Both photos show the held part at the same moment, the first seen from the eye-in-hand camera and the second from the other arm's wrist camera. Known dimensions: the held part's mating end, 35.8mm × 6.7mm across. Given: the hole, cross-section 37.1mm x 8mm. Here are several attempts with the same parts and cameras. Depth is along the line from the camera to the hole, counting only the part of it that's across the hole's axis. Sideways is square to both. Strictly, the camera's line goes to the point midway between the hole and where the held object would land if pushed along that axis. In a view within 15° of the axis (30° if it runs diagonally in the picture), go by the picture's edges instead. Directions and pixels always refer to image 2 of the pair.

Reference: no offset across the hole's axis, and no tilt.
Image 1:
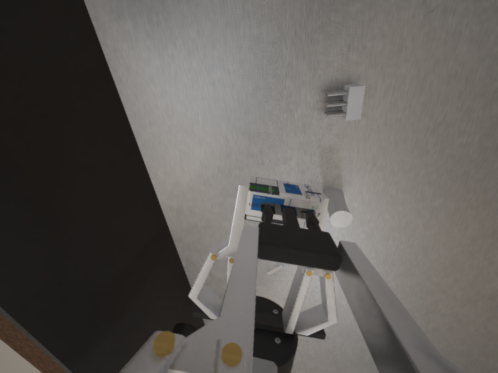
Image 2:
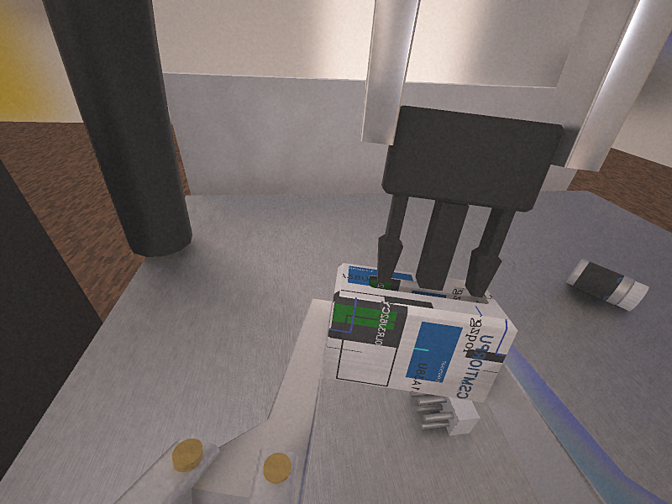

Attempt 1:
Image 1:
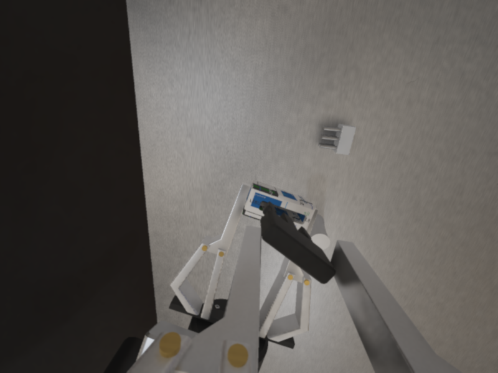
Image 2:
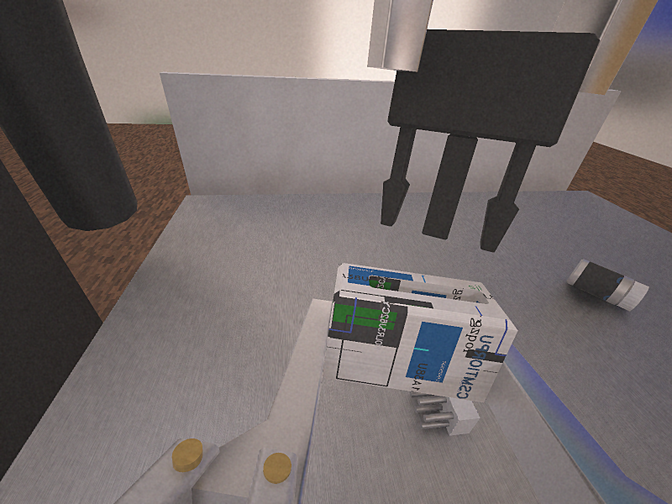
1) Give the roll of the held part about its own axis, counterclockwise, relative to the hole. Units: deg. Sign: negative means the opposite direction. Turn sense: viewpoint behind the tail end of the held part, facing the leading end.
-19
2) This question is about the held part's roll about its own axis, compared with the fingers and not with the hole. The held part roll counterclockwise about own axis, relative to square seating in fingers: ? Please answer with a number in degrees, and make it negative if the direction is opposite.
-30
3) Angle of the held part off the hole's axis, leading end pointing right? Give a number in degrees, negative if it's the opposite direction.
-1
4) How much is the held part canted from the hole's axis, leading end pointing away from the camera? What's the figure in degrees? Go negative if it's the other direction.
0
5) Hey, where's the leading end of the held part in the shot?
(435,234)
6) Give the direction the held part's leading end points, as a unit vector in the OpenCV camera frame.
[-0.12, 0.91, 0.41]

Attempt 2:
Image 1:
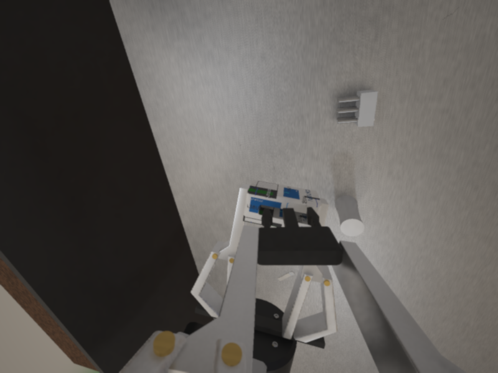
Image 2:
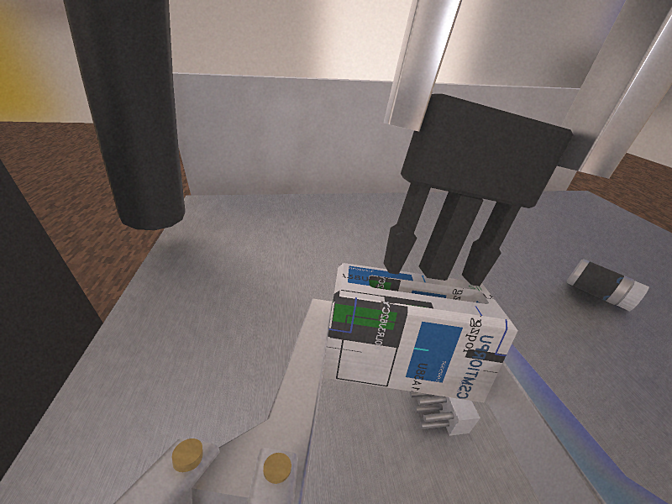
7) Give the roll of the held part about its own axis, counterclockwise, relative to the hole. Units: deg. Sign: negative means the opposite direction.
11
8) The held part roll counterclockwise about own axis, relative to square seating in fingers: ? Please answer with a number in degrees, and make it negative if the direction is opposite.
11
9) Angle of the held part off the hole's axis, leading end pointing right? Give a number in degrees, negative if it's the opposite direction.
-6
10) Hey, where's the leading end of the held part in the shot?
(431,274)
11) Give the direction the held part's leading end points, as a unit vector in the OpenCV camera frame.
[-0.22, 0.88, 0.41]

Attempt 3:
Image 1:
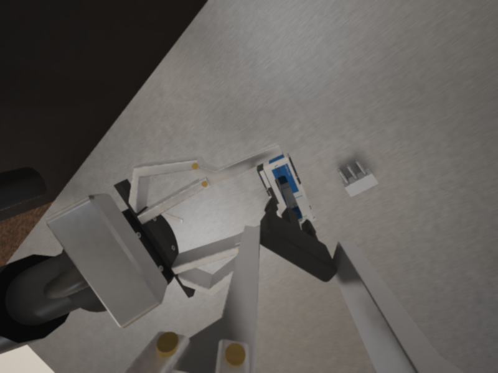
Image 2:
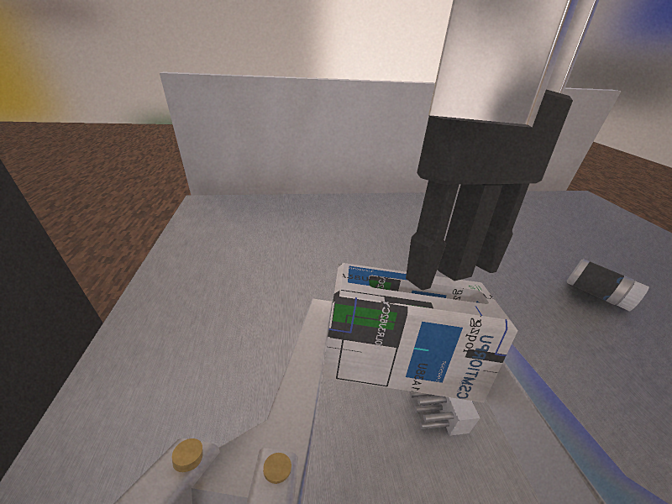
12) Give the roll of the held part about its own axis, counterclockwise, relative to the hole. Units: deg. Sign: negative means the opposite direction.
33
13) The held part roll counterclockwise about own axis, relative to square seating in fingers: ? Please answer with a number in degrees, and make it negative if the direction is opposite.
-24
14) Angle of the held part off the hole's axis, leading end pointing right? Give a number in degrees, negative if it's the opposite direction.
1
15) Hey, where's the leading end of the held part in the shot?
(453,274)
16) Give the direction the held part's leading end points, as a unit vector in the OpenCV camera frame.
[-0.10, 0.91, 0.40]

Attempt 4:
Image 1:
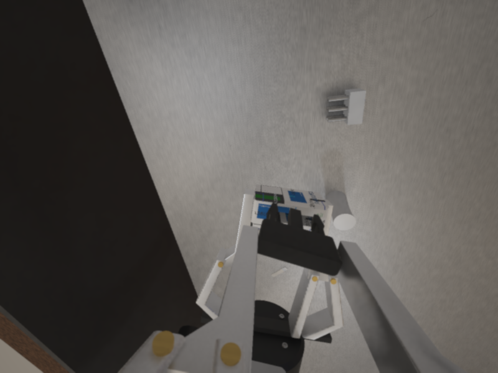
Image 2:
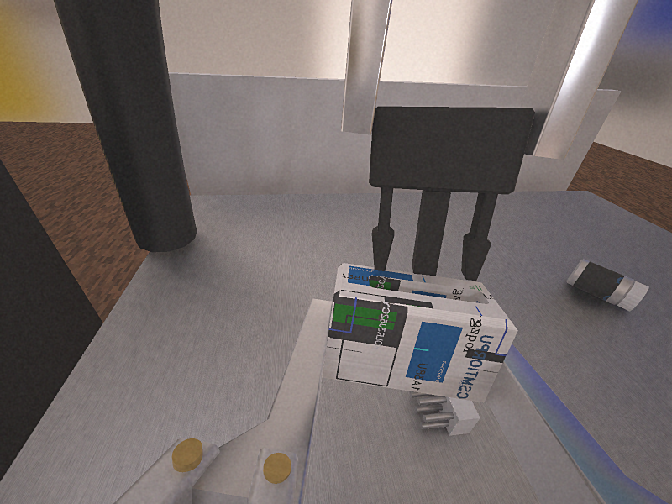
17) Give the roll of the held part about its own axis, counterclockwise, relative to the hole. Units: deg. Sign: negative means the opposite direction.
-6
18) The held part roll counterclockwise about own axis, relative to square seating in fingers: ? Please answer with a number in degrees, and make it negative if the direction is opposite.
-5
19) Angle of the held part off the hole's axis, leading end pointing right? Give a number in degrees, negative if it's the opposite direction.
5
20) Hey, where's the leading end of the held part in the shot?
(423,270)
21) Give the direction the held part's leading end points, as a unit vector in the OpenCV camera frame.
[-0.02, 0.92, 0.40]
